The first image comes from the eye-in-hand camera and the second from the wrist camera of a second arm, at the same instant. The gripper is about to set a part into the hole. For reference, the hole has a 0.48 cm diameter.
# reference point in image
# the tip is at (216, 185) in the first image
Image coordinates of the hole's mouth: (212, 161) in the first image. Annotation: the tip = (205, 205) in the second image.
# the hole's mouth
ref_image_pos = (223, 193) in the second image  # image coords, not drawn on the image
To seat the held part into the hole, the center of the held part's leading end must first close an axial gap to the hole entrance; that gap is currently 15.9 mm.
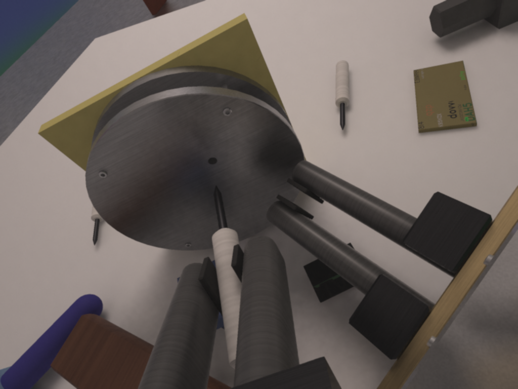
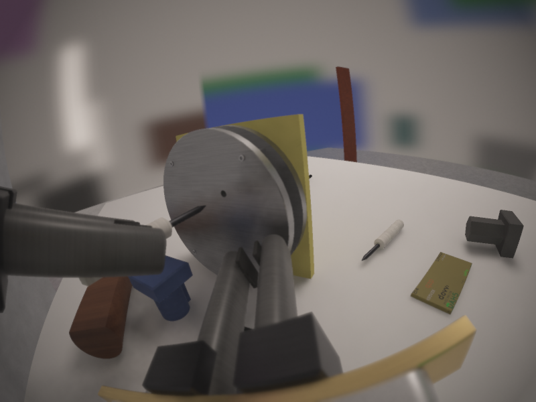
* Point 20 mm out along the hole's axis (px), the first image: (217, 188)
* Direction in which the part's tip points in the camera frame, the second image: [0.49, -0.36, 0.80]
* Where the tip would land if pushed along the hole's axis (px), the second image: (222, 196)
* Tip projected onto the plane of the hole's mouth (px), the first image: (212, 164)

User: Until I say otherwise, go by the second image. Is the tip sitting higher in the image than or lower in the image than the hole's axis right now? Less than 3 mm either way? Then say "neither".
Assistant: neither

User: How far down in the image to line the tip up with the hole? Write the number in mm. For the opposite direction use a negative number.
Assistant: -1.6

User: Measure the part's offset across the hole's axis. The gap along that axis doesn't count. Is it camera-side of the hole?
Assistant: No.
